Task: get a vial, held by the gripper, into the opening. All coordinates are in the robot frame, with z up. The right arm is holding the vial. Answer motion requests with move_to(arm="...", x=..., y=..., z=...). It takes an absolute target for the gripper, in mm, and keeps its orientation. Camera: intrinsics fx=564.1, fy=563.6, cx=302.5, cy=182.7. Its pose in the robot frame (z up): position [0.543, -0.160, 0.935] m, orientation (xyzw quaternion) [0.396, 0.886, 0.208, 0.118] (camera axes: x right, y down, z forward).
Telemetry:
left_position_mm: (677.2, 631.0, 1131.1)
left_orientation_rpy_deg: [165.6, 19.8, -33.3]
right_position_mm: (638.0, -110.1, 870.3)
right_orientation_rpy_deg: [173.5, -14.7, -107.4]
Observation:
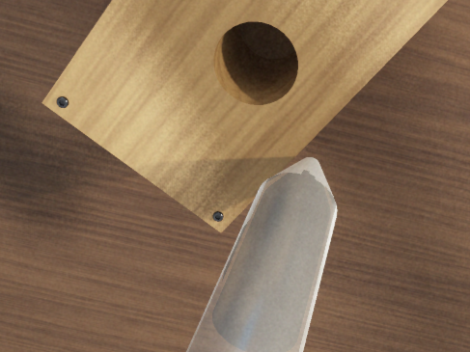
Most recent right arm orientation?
[173.5, -14.7, -107.4]
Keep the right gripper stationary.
move_to(arm="right", x=638.0, y=-110.1, z=870.3)
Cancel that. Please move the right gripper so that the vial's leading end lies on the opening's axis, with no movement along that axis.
move_to(arm="right", x=623.5, y=-147.4, z=870.3)
